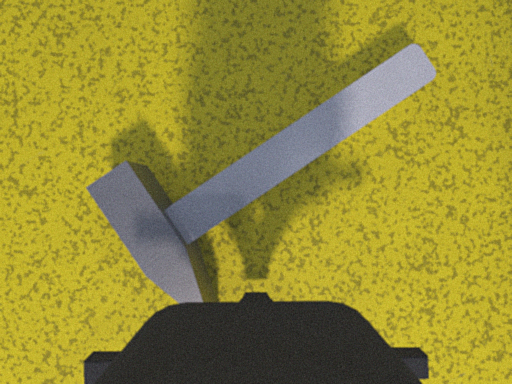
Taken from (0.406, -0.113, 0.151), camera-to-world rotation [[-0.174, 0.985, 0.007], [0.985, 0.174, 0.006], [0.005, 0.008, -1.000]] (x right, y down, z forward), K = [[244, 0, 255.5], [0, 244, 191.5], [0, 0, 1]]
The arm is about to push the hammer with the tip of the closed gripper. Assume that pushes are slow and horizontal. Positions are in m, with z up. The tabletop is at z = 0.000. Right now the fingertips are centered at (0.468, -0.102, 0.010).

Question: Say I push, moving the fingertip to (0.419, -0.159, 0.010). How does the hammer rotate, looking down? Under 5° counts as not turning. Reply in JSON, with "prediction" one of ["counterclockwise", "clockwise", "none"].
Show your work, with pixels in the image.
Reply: The push goes from (256, 298) to (173, 198).
In the image, it goes mostly up.
The center of mass is at (172, 223).
The push's line passes right of the center of mass.
Pushing up, right of the center of mass, turns it counterclockwise.
Answer: {"prediction": "counterclockwise"}

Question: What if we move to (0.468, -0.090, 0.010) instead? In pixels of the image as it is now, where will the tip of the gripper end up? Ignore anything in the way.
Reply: (275, 301)

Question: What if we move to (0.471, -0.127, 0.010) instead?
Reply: (212, 295)

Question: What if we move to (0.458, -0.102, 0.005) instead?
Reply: (258, 279)
